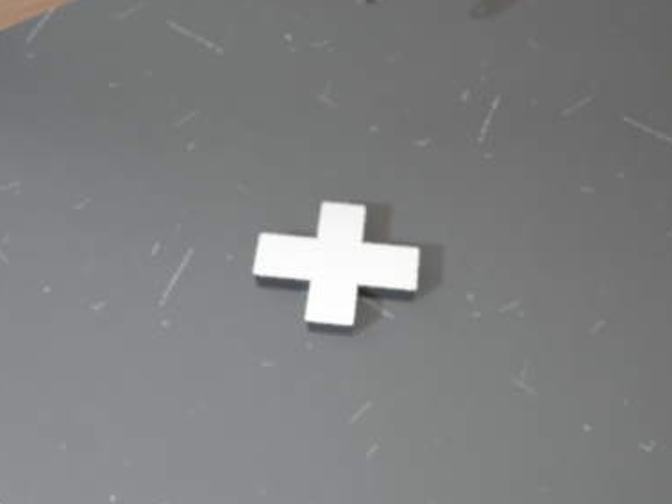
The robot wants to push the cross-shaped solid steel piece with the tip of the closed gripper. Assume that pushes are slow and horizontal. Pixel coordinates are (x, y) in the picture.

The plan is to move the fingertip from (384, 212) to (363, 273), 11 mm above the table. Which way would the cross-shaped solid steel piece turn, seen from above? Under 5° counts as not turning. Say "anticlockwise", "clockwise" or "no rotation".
clockwise
